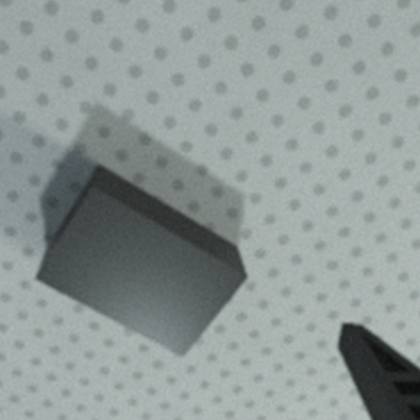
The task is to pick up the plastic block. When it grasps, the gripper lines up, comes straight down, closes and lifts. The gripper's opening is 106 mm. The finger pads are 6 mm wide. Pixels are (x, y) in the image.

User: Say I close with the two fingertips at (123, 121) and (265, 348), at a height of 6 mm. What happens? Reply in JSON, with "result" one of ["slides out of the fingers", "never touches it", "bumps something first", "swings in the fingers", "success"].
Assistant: {"result": "slides out of the fingers"}
